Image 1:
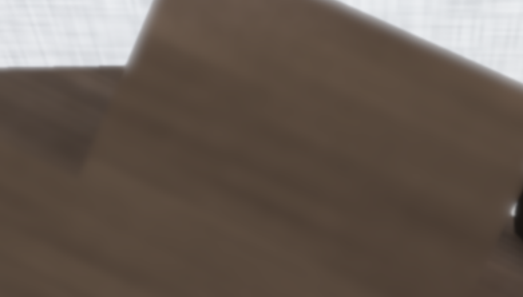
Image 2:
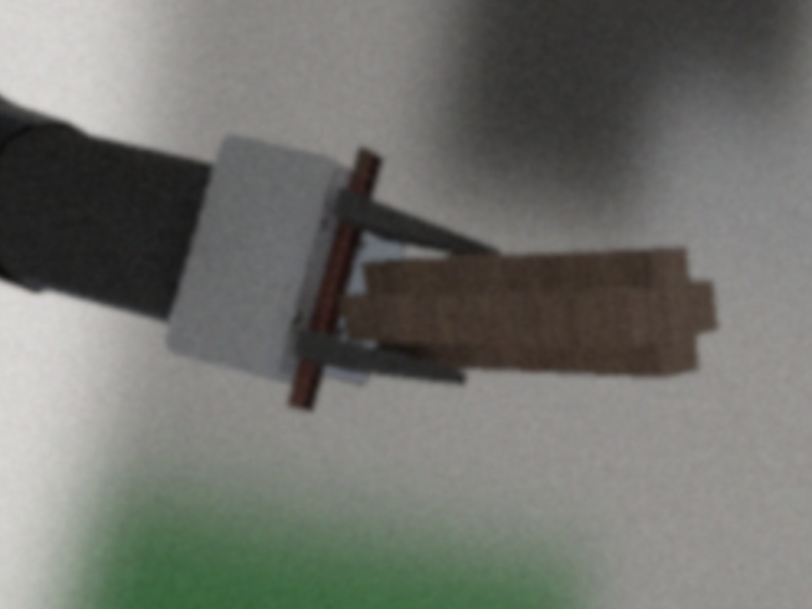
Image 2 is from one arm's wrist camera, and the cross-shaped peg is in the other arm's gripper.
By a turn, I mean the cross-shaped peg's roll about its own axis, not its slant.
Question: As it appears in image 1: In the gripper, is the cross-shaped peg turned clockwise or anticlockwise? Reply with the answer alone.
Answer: clockwise
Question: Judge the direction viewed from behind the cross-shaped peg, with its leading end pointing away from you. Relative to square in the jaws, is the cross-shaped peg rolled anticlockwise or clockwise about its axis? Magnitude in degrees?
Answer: 24 degrees clockwise
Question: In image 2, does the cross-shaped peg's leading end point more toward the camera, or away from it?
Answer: toward
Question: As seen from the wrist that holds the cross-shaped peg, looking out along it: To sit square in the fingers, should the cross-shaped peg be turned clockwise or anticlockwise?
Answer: anticlockwise
